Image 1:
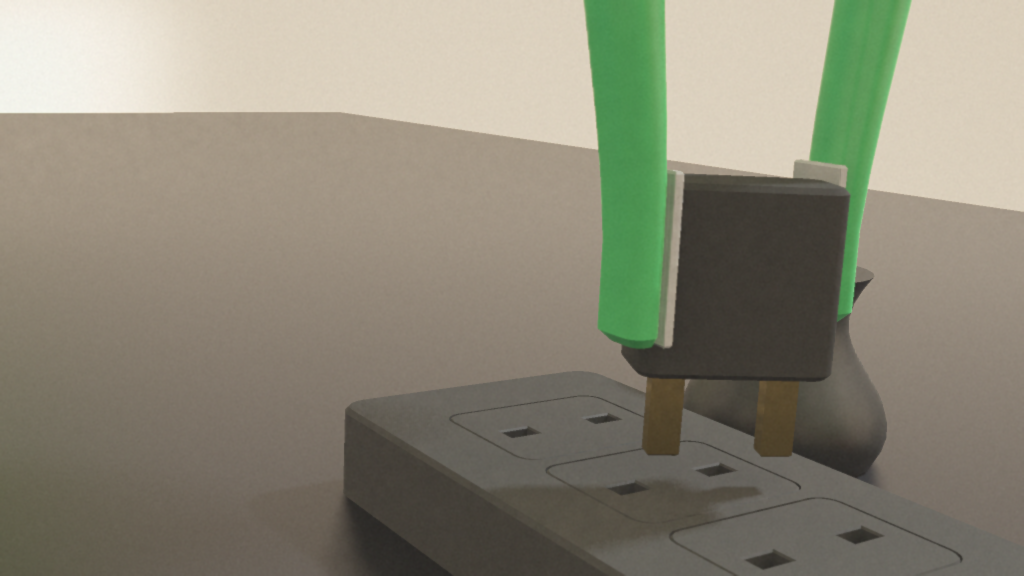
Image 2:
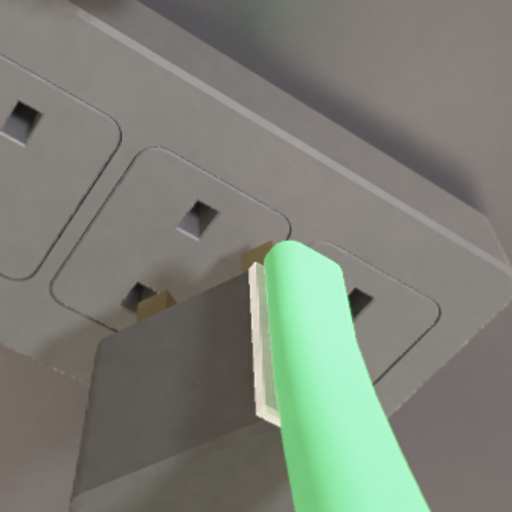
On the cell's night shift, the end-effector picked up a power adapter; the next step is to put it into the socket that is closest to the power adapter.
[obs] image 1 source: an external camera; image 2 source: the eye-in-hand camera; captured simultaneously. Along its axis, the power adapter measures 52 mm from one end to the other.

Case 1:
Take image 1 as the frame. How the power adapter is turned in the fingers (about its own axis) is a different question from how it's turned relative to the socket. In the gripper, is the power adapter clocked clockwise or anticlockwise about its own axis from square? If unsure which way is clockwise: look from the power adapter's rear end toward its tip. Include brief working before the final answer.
Across its tip, its midline runs from [643, 452] to [788, 454]
Square in the fingers, that would run from [659, 464] to [769, 443]
So it's rolled about 27° clockwise
Answer: clockwise
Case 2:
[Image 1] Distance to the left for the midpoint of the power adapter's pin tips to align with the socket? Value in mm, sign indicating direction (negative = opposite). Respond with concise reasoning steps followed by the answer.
Tip at [716, 453], socket at [672, 478]
Gap along the axis ≈ 6.3 mm
Pushed straight in, it lands at [713, 484]
Its miss has a component of 41.7 px to the right
Scale that way ≈ 5.26 px/mm
Offset = 41.7 / 5.26 = 7.9 mm
Answer: 7.9
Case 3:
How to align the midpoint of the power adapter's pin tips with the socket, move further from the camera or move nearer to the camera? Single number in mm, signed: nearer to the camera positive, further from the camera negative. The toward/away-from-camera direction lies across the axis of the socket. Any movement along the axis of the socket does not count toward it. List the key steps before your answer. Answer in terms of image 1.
Image 1: tip at [716, 453], socket at [672, 478]
Image 2: tip at [208, 278], socket at [167, 261]
Let g be the gap along the axis, d the offset away from image 1's camera, and s the offset to the right in image 1
s ≈ 7.9 mm
In image 1 it looks 5.4 mm out along the axis: 0.94 g + 0.34 d - 0.01 s = 5.4
In image 2 it looks 2.5 mm out along the axis: 0.57 g - 0.78 d - 0.27 s = 2.5
Solving: g = 6.3 mm, d = -1.3 mm
Answer: -1.3
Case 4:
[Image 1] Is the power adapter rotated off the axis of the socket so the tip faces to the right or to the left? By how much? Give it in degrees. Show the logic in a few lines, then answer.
Tip at [716, 453]
50 mm back along its center line: [739, 192]
If it were straight, that would be at [738, 192]
The difference has a component of 1.2 px to the right
At about 5.57 px/mm, that's 1.2 / 5.57 = 0.2 mm
Its rear end leans asin(0.2 / 50) = 0° that way
Answer: 0°
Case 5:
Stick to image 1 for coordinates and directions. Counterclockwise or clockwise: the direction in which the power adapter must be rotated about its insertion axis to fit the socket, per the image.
counterclockwise
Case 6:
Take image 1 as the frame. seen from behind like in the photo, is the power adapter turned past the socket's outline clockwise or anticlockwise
clockwise
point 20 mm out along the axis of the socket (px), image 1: [680, 378]
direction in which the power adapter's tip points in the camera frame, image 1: [-0.05, 0.98, 0.20]
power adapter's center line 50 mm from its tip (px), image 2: [208, 490]
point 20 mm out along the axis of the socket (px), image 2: [162, 327]
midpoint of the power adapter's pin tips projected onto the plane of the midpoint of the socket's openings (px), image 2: [209, 259]
